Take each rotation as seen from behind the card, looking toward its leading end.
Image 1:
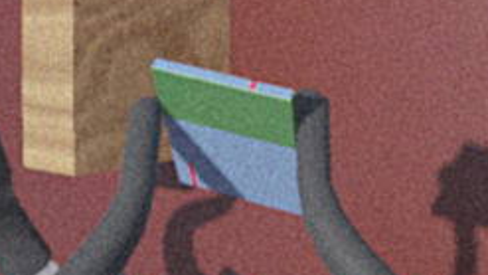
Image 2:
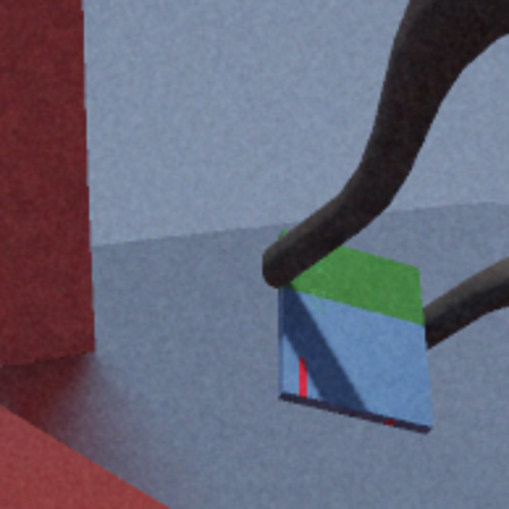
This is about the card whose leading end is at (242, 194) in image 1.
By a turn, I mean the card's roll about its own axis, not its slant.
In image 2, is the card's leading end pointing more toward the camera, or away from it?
toward
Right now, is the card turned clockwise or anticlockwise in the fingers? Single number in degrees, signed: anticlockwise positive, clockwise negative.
-20
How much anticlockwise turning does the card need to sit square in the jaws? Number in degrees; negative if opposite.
+20
